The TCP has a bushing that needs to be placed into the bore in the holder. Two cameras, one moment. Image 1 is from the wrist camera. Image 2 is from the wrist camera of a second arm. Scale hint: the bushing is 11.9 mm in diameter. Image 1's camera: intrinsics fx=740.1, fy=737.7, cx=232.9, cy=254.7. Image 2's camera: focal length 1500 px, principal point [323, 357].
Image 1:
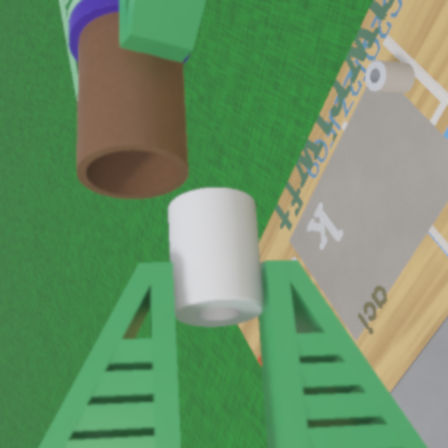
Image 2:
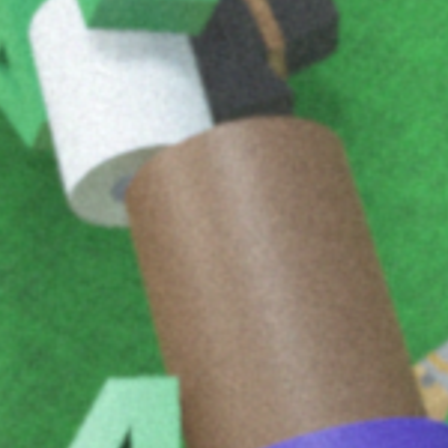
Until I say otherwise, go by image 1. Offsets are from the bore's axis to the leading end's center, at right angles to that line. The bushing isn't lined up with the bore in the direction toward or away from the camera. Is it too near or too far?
Too near
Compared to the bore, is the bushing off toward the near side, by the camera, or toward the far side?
Toward the near side, 0.8 mm.
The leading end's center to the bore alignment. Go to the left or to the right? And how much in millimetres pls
left, 10.7 mm
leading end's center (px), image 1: [212, 208]
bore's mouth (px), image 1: [133, 174]
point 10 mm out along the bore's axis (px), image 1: [134, 239]
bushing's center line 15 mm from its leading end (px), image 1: [218, 311]
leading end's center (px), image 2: [147, 186]
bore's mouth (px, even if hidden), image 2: [235, 181]
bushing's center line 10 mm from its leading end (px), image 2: [118, 76]
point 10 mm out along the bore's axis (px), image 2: [201, 60]
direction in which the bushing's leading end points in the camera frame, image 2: [0.26, 0.90, -0.35]
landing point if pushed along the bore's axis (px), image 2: [165, 257]
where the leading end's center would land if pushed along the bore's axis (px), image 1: [209, 168]
